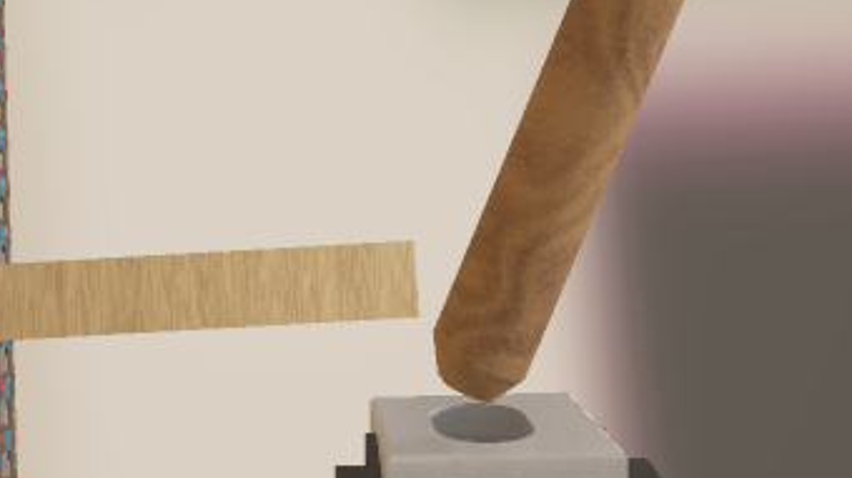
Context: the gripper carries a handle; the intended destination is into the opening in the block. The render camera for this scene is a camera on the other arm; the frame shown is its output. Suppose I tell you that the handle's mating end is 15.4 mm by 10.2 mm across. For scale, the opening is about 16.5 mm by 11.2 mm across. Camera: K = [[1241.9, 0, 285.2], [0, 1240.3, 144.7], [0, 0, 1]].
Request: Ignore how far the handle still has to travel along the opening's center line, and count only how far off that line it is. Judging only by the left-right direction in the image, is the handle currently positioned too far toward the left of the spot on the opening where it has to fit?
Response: Yes
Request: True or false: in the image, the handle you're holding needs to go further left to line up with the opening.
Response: False
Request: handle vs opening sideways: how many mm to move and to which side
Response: 1.8 mm, right
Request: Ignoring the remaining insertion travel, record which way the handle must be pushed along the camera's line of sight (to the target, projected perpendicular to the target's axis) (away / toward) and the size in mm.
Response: Toward, 1.7 mm
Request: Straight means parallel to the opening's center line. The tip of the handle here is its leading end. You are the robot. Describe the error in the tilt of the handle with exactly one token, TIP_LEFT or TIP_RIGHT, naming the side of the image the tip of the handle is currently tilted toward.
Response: TIP_LEFT
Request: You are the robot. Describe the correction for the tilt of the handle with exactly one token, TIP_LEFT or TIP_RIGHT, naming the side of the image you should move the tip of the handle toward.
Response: TIP_RIGHT
